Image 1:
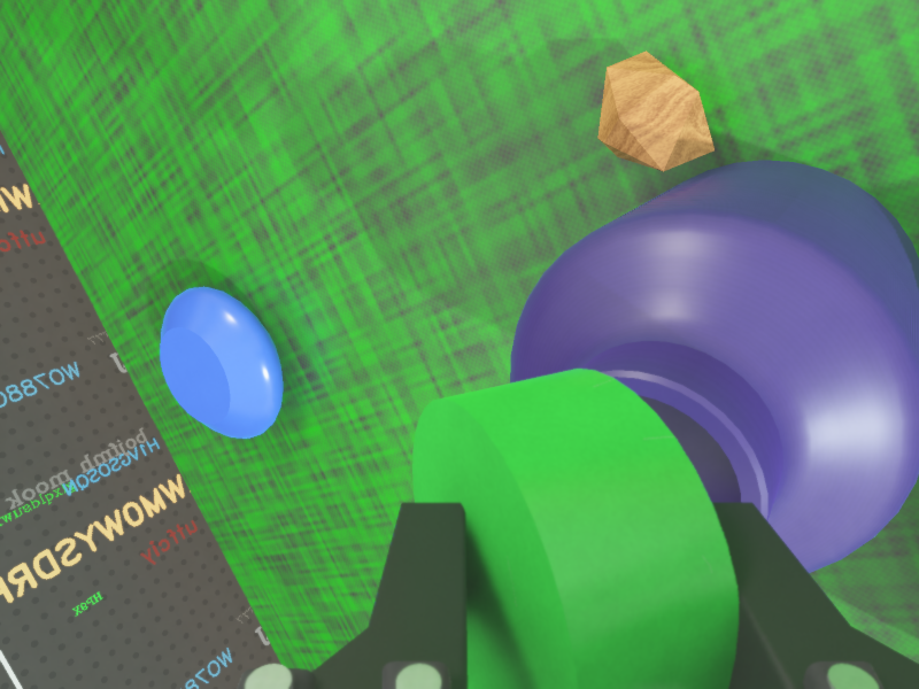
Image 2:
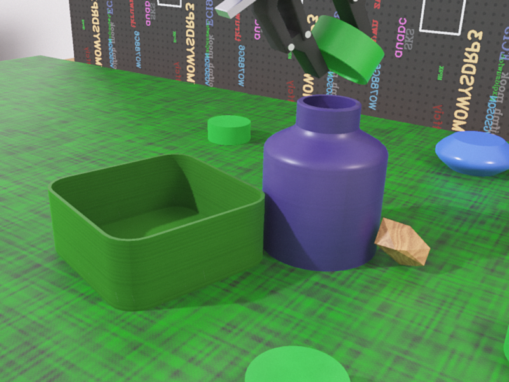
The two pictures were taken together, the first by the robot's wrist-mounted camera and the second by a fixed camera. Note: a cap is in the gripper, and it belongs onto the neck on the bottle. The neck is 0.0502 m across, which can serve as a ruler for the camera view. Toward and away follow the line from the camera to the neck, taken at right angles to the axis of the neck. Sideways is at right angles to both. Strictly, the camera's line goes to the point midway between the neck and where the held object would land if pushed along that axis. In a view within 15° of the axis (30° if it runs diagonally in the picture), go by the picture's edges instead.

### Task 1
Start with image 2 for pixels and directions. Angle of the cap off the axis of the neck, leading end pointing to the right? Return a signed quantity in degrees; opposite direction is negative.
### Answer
-27
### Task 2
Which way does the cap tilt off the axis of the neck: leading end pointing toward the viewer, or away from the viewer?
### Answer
toward
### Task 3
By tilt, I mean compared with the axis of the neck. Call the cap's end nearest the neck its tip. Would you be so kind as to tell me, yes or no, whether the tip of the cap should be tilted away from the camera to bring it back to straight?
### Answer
Yes
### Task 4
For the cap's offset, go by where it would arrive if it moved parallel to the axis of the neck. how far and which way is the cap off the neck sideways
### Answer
2 mm right
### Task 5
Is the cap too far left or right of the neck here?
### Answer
right
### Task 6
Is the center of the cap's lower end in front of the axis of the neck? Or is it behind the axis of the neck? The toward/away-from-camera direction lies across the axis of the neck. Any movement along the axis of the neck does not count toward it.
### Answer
in front
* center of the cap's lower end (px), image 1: (611, 537)
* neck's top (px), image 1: (635, 485)
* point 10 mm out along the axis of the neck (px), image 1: (618, 510)
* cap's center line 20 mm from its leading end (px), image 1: (500, 574)
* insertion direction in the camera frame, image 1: [0.53, -0.34, 0.78]
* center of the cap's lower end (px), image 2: (334, 64)
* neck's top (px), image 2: (329, 101)
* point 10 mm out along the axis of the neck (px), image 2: (330, 89)
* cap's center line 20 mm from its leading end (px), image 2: (348, 41)
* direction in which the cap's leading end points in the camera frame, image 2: [-0.52, 0.85, 0.07]
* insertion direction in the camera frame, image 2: [-0.03, 0.92, 0.39]
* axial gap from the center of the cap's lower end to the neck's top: 31 mm
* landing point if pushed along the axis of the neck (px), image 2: (331, 105)
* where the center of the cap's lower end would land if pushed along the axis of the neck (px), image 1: (667, 449)
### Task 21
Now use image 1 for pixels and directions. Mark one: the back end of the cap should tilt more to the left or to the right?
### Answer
right
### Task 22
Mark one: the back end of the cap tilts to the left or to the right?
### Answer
left
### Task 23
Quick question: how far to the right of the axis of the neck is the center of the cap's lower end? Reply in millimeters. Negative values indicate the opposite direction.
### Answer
1
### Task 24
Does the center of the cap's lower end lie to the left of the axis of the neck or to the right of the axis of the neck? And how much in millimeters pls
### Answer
right, 1 mm
